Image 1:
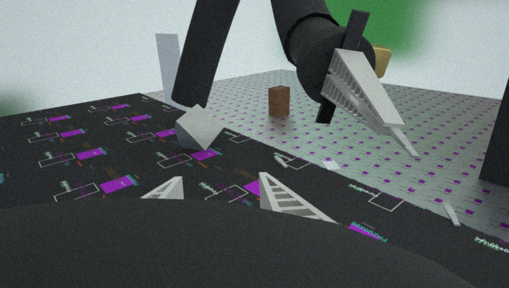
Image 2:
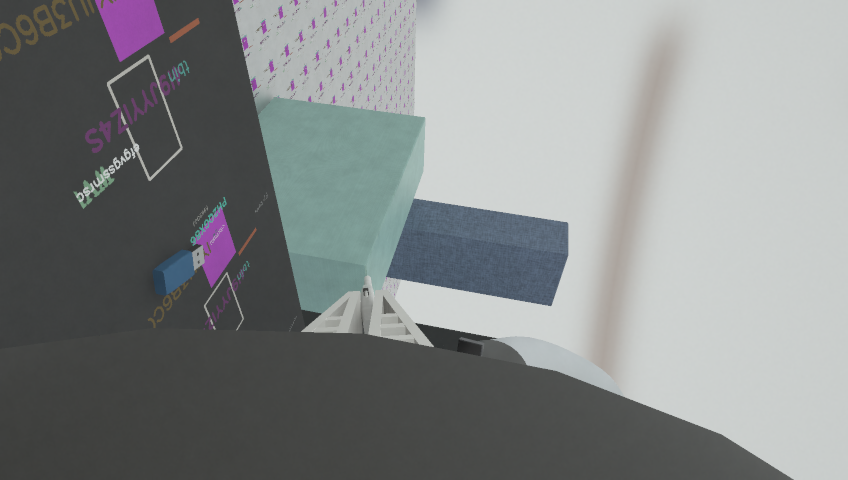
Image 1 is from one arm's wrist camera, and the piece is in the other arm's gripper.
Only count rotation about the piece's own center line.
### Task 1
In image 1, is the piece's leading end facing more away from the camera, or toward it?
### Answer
toward
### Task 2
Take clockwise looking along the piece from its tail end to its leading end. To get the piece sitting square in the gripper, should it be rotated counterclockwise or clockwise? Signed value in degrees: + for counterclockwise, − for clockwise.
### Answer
-5
